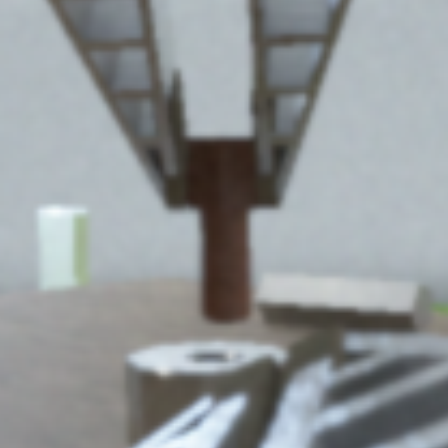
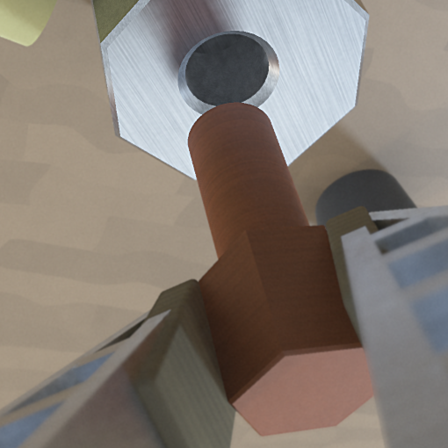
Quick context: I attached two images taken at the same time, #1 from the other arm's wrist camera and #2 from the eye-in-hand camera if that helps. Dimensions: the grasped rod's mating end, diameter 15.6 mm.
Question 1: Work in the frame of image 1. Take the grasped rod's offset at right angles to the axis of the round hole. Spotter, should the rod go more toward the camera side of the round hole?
Yes

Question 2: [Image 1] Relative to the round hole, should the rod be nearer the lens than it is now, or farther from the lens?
Nearer
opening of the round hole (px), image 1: (214, 356)
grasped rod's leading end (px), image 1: (226, 320)
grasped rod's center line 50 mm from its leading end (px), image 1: (224, 158)
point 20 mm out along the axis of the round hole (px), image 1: (212, 292)
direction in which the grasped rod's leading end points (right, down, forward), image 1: [0.00, 0.98, 0.21]
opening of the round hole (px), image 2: (229, 76)
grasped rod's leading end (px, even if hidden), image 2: (228, 132)
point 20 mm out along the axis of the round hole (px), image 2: (253, 146)
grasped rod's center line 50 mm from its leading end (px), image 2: (300, 355)
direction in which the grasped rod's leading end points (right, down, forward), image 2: [-0.25, -0.75, 0.61]
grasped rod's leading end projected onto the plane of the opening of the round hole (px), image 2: (217, 96)
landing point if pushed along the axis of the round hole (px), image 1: (227, 355)
